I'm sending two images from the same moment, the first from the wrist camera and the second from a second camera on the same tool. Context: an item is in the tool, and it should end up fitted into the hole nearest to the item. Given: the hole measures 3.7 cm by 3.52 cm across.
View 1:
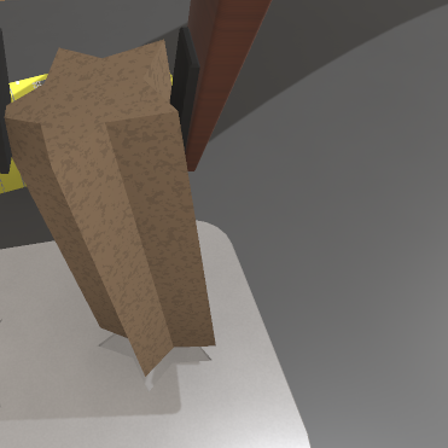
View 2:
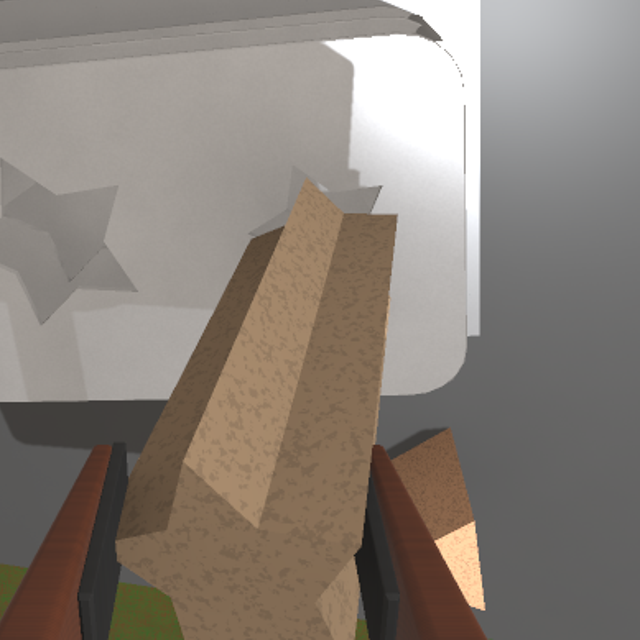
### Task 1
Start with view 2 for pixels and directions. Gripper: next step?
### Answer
Tilt the item's tail end 9.0 degrees to the right, pivoting on its tip. Roll it 6.5 degrees anticlockwise, as seen from its tail end. Move the item 1.3 mm to the left. Then slide it straight in.
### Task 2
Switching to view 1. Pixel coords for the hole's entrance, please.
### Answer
[155, 336]
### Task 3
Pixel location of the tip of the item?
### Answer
[159, 319]
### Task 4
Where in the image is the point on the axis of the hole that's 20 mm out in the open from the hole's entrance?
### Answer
[155, 303]
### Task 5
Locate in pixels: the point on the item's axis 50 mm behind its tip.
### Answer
[126, 217]
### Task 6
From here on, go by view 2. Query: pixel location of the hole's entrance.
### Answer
[322, 229]
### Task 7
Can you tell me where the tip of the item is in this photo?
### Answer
[328, 248]
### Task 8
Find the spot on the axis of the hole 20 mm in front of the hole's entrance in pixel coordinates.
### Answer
[323, 269]
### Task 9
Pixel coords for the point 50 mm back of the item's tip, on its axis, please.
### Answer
[287, 389]
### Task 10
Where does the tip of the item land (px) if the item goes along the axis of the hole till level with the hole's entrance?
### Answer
[327, 229]
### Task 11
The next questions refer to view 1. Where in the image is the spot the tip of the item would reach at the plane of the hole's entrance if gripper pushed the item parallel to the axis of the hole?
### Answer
[159, 335]
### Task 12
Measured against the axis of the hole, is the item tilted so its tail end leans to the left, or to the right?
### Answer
left
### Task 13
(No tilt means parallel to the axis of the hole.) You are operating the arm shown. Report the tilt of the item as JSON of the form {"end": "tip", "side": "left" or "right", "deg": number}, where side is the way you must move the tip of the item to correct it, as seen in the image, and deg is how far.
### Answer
{"end": "tip", "side": "left", "deg": 8.8}
